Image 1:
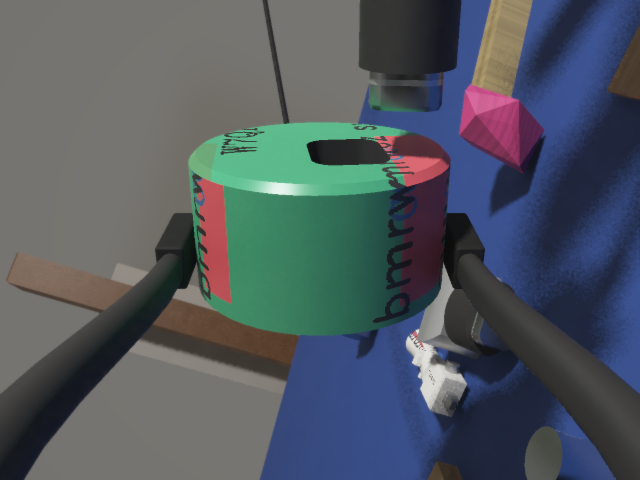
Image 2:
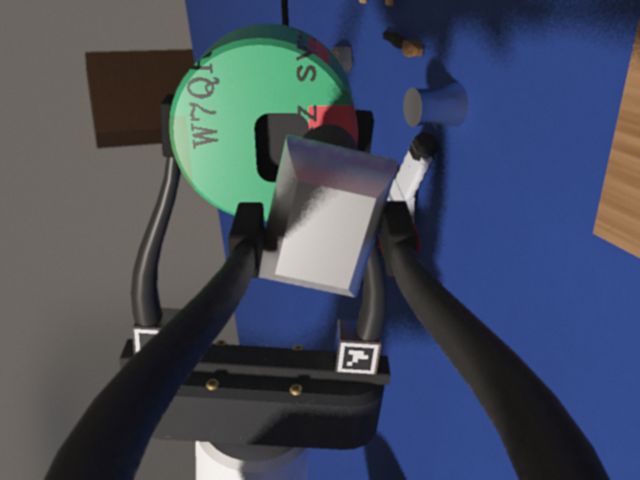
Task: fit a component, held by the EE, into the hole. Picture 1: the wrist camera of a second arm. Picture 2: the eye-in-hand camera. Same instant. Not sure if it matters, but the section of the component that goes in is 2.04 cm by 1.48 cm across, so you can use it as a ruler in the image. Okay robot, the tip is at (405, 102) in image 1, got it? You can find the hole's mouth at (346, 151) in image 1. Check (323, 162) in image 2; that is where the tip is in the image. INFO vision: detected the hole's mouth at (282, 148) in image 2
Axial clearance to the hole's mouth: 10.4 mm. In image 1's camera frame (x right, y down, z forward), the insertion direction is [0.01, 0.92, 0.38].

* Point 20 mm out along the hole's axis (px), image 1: (347, 57)
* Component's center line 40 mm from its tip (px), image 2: (323, 219)
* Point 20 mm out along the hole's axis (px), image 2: (278, 171)
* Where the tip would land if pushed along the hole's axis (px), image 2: (322, 150)
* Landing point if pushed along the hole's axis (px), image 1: (403, 150)
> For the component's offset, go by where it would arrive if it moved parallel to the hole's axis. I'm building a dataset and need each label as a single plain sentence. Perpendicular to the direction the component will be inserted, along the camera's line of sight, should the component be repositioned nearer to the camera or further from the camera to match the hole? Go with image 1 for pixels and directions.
It should be repositioned nearer to the camera.
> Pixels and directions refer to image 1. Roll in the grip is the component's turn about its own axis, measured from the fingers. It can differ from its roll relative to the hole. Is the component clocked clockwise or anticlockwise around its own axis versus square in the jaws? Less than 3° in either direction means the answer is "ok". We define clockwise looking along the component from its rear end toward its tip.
Clockwise
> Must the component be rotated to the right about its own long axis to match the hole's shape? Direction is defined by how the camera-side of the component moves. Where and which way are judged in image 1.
Yes
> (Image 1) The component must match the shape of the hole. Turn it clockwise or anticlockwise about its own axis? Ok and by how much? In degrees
Anticlockwise, 14°
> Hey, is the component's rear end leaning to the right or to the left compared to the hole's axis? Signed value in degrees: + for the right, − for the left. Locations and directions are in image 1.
0
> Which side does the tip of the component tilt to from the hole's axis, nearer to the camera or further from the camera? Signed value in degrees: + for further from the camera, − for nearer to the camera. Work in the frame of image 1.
0
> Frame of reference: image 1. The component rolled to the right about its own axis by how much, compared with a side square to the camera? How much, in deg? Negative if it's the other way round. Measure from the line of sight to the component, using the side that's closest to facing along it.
-1
